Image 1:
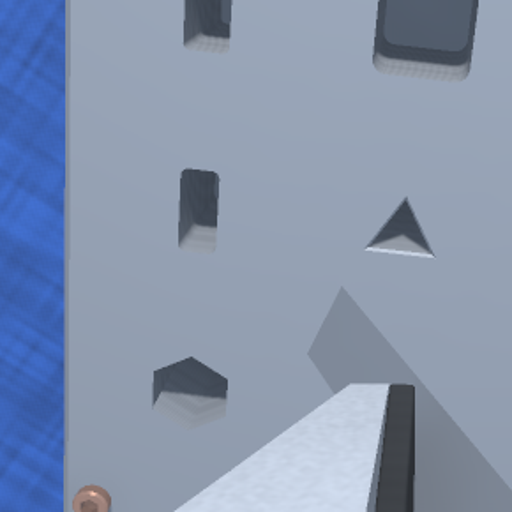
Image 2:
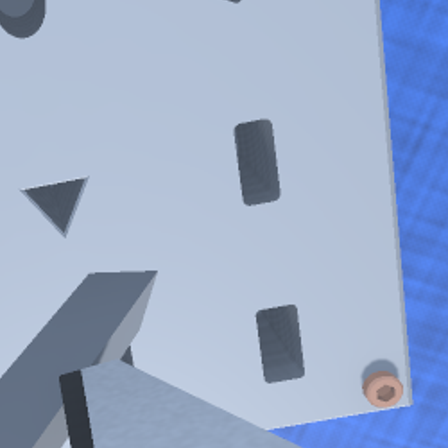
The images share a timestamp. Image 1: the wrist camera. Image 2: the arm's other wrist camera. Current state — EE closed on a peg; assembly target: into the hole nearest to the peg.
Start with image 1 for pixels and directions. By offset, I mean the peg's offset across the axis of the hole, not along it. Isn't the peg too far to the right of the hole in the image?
No
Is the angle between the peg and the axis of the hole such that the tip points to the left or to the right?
left
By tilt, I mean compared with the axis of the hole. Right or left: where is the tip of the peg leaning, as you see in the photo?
left
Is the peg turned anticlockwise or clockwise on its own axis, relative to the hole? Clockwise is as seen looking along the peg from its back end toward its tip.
anticlockwise
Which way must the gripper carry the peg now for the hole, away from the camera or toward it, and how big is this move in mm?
Away from the camera, 0.9 mm.
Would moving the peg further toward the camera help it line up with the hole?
No
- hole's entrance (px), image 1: [401, 234]
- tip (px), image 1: [342, 324]
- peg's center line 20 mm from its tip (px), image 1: [424, 430]
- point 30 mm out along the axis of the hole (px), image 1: [386, 343]
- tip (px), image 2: [128, 291]
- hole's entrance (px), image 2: [57, 201]
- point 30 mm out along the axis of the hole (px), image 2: [82, 294]
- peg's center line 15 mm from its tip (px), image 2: [77, 360]
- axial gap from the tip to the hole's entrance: 28.9 mm
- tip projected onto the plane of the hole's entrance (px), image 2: [94, 202]
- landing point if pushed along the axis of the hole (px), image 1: [366, 223]
